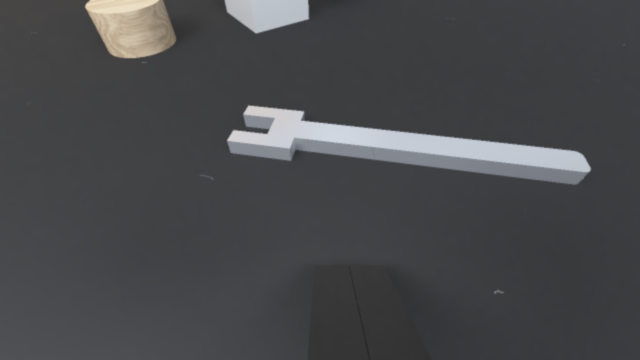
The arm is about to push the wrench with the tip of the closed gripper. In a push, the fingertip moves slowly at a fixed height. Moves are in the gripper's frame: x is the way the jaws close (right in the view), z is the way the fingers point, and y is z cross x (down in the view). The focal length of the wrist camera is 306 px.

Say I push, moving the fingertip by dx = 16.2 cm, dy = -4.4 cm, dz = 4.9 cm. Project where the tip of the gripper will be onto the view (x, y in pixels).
[638, 163]

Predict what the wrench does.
It slides along with almost no turn.
